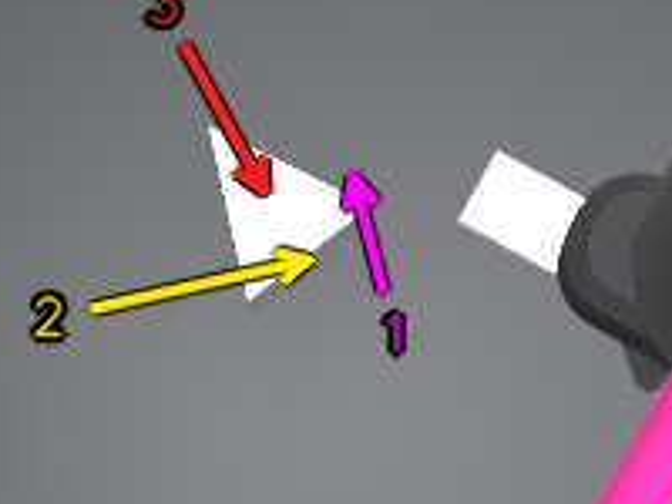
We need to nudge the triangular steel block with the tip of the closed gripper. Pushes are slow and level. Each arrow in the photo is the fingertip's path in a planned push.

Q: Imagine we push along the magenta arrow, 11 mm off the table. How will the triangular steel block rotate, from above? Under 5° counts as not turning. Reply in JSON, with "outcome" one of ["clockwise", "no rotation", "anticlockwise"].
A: {"outcome": "anticlockwise"}
